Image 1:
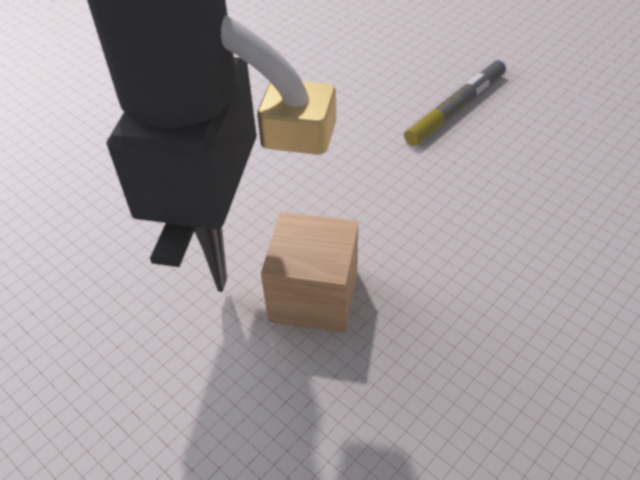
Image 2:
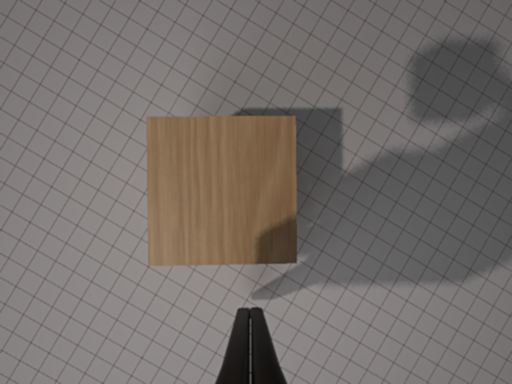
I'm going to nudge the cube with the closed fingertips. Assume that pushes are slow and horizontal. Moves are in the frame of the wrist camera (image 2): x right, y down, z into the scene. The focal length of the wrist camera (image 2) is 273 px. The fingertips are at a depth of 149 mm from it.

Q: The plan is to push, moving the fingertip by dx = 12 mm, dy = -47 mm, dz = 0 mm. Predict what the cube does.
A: It slides, and turns counterclockwise by about 15° (seen from above).

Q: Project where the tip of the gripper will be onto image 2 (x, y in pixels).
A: (271, 223)

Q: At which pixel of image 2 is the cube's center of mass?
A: (227, 190)

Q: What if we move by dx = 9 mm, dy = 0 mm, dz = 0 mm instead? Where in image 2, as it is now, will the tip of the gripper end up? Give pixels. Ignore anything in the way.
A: (267, 310)

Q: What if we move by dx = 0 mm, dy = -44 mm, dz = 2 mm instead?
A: (250, 230)

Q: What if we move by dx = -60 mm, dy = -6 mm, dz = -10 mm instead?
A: (132, 306)
